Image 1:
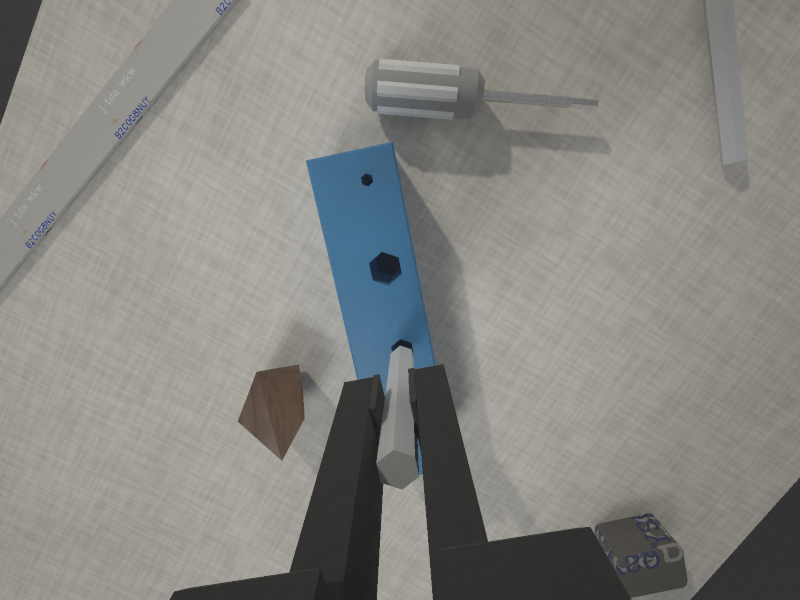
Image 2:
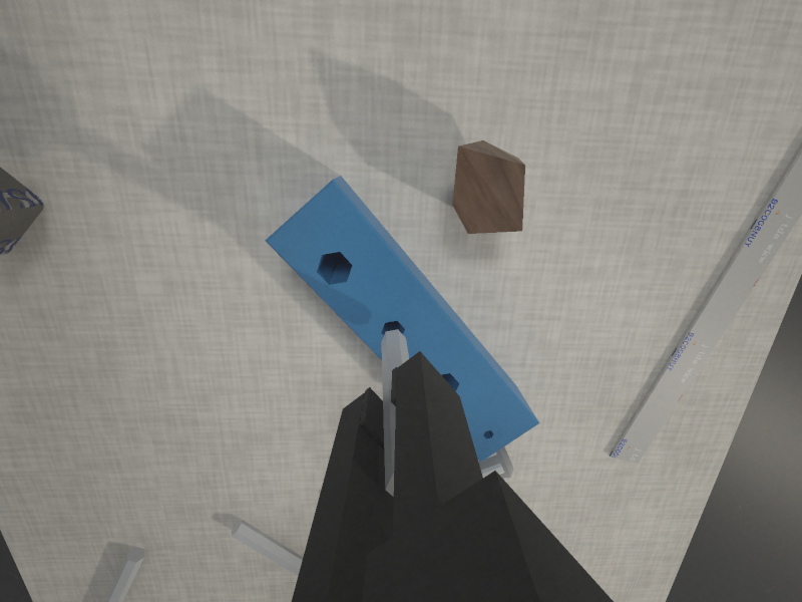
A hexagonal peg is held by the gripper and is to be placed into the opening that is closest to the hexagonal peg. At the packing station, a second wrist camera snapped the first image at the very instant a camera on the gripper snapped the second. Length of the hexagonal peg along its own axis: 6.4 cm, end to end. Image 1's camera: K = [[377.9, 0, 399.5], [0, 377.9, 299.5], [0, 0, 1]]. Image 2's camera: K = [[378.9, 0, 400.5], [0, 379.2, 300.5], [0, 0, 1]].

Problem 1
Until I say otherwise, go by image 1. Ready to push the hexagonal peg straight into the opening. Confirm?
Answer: Yes. It's lined up and straight, so guide it straight in.
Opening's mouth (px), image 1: [402, 350]
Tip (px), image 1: [402, 357]
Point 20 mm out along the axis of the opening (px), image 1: [401, 370]
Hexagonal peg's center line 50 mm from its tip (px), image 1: [399, 430]
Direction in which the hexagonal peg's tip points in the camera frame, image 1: [0.02, -0.19, 0.98]
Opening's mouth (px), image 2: [392, 331]
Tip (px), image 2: [393, 340]
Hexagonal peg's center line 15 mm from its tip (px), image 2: [395, 361]
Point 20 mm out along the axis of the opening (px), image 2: [395, 357]
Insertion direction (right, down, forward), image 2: [-0.06, -0.35, 0.94]
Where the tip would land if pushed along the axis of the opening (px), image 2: [392, 331]
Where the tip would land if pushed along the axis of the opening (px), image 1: [402, 350]
